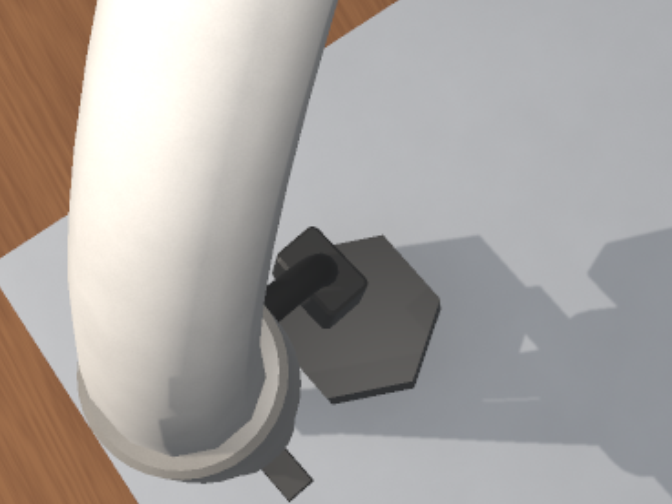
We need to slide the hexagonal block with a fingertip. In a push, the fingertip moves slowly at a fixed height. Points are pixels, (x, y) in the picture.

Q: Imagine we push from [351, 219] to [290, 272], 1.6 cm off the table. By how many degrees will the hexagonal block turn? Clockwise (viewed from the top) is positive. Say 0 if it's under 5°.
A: -21
